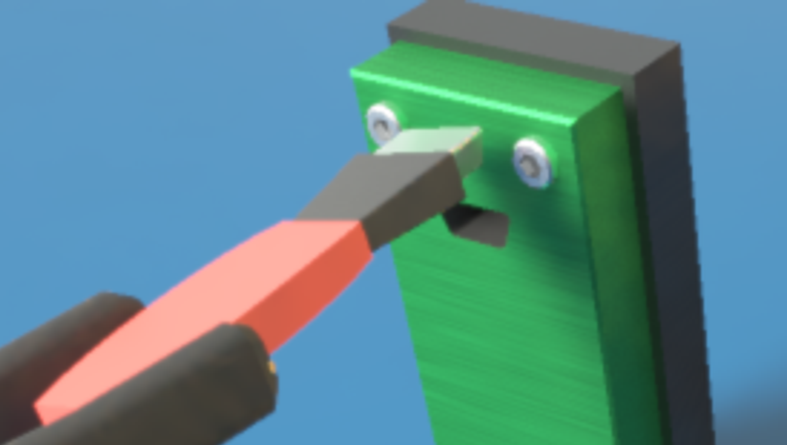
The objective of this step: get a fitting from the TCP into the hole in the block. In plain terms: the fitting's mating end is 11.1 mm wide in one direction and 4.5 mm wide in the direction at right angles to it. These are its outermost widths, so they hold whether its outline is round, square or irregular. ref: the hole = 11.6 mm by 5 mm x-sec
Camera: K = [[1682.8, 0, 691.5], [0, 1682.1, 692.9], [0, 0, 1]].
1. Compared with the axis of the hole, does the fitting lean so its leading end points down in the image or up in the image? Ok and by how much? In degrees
3 deg up
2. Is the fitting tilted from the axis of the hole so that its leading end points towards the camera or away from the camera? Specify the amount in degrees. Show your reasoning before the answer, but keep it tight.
Leading end at (449, 146)
30 mm back along its center line: (288, 269)
If it were straight, that would be at (262, 269)
The difference has a component of 19.3 px towards the camera
At about 5.48 px/mm, that's 19.3 / 5.48 = 3.5 mm
Its tail end leans asin(3.5 / 30) = 7° that way, so its leading end points away from the camera
So: 7 deg away
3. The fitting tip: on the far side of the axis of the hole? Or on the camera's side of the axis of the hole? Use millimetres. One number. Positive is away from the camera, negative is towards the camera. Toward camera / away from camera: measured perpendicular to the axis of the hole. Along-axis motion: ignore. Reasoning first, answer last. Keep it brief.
Leading end at (449, 146), hole at (474, 223)
Gap along the axis ≈ 4.4 mm
Pushed straight in, it lands at (473, 130)
Its miss has a component of 50.8 px towards the camera
Scale that way ≈ 5.6 px/mm
Offset = 50.8 / 5.6 = 9.1 mm
So: -9.1
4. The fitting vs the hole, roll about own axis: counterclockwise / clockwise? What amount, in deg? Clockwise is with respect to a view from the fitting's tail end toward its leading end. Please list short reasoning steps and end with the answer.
Across its leading end, its midline runs from (443, 128) to (454, 164)
Matched to the hole, that would run from (446, 128) to (452, 164)
So it's rolled about 10° counterclockwise
So: 10 deg counterclockwise
